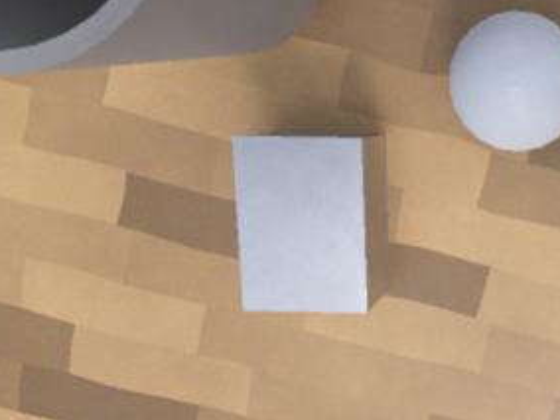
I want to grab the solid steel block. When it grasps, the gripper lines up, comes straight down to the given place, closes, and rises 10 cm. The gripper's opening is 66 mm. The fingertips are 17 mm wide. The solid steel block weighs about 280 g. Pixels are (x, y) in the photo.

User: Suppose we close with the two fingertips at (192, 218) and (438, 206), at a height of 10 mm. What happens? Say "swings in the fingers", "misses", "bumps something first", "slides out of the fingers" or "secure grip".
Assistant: secure grip
